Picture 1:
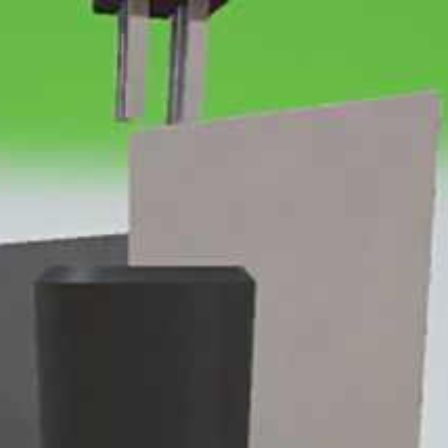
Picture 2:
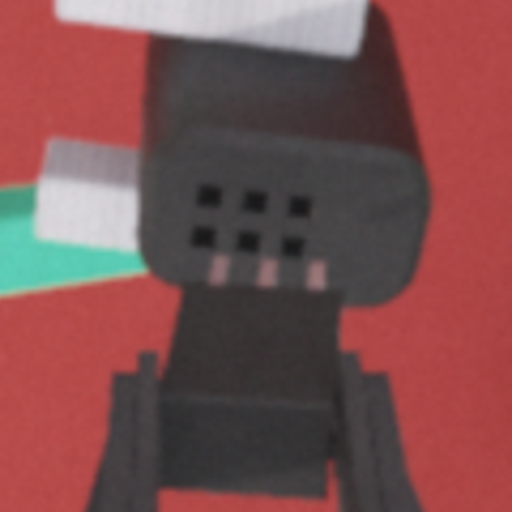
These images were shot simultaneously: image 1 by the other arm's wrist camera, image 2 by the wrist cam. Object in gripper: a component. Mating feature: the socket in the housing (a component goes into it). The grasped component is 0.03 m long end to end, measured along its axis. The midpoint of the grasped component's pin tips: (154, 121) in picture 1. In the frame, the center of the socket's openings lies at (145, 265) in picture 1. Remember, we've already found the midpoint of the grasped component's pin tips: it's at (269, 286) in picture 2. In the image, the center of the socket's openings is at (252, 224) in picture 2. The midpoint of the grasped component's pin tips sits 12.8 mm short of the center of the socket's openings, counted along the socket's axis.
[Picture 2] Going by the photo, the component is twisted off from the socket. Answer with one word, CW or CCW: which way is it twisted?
CCW
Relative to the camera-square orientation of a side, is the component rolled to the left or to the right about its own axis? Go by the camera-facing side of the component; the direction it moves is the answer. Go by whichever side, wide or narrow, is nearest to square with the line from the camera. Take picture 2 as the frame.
left
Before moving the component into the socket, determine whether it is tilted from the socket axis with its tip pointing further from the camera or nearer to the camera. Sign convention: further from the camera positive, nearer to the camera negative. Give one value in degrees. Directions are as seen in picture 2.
-1
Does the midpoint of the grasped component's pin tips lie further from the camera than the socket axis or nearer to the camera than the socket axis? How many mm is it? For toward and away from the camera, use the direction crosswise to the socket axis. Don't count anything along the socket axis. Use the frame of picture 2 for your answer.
further, 1.1 mm
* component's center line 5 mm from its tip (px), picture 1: (157, 59)
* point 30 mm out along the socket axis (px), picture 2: (261, 360)
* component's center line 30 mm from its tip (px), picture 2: (243, 447)
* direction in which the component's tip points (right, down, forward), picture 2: [0.11, -0.58, 0.81]
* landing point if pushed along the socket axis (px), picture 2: (265, 232)
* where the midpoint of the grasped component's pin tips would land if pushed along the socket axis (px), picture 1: (154, 266)
